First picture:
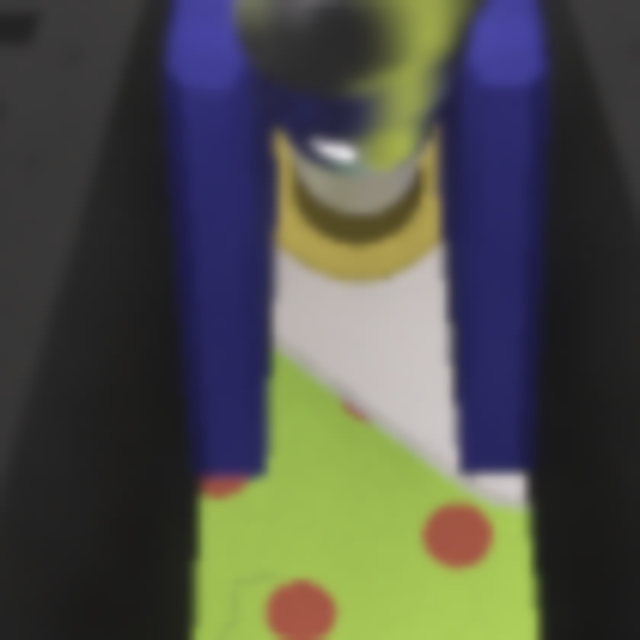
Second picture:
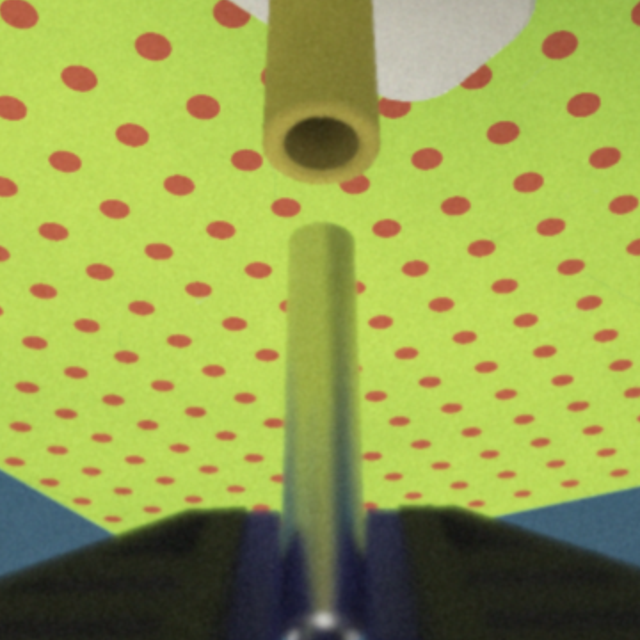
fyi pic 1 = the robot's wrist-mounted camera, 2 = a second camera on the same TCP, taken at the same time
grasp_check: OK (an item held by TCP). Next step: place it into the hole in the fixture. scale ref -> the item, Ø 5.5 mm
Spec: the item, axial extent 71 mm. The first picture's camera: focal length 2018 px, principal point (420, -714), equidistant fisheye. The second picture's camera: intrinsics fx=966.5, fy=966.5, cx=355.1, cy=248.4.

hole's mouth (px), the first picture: (358, 182)
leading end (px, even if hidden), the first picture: (358, 156)
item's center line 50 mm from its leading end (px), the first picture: (355, 11)
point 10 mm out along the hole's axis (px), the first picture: (357, 170)
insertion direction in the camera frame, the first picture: [-0.03, 0.48, 0.88]
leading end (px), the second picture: (321, 238)
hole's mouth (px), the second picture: (321, 147)
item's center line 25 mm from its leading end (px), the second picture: (322, 531)
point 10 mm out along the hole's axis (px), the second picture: (321, 235)
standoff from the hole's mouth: 9.8 mm
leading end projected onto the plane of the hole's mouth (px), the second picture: (321, 153)
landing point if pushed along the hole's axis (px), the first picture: (358, 169)
